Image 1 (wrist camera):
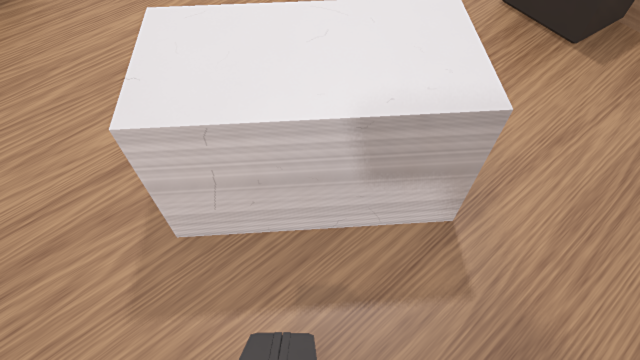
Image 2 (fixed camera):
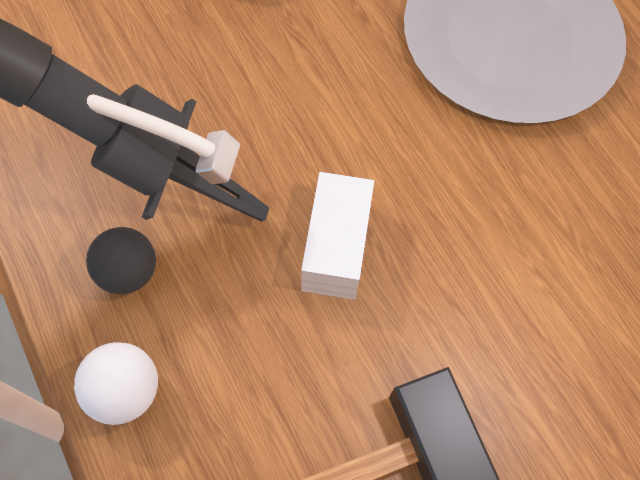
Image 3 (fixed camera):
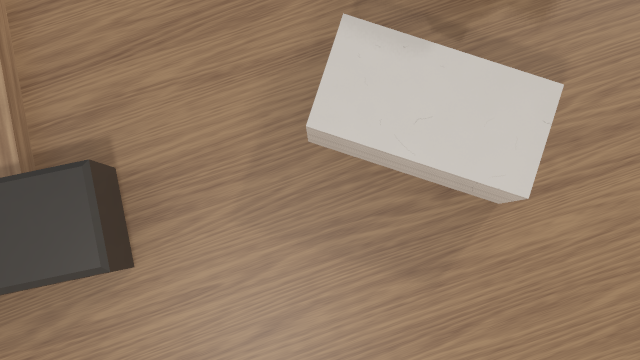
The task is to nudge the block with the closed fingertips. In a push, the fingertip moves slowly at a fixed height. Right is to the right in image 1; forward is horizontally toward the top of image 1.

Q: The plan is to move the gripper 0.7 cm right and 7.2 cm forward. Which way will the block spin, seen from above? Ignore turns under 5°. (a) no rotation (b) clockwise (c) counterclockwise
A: a
